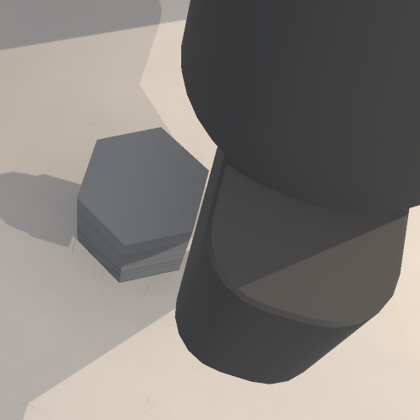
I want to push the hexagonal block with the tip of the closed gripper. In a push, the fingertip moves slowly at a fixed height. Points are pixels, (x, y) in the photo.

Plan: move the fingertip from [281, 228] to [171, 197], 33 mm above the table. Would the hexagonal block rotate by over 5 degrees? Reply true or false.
false
